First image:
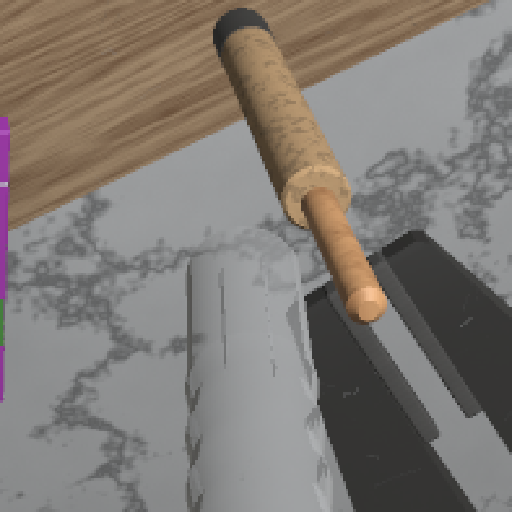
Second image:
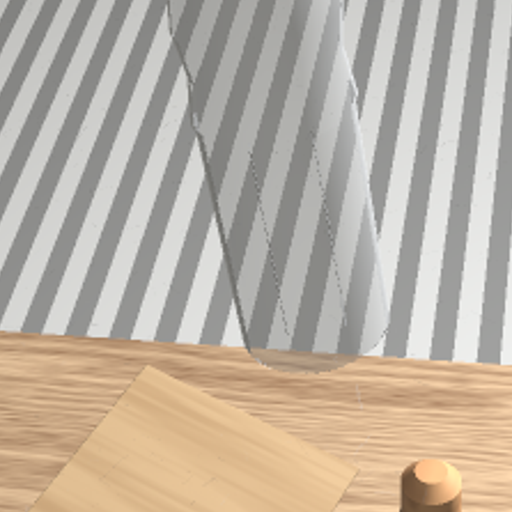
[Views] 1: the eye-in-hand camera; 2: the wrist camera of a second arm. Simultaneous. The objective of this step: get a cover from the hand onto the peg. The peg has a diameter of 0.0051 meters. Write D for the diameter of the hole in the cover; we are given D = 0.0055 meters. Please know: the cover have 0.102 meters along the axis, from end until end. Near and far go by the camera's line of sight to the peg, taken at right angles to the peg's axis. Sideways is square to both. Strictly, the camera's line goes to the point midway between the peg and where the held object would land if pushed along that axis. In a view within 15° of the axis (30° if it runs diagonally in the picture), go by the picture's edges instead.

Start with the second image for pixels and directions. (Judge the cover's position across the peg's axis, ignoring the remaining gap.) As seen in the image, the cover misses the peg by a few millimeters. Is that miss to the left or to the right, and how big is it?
To the left, 9.7 mm
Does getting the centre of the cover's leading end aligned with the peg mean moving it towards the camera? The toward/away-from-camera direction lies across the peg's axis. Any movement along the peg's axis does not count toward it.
yes
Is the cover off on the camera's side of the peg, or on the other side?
the other side
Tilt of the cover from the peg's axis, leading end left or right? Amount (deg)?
7.0 degrees right
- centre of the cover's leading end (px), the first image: (243, 275)
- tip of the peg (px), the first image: (368, 310)
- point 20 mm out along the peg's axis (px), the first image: (408, 396)
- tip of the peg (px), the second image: (431, 471)
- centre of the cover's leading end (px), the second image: (316, 325)
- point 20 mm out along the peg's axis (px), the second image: (434, 275)
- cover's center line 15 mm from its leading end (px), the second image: (289, 187)
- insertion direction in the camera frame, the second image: [0.02, 0.87, 0.50]
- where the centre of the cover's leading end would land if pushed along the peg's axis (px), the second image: (317, 353)
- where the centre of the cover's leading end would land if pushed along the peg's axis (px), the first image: (239, 263)
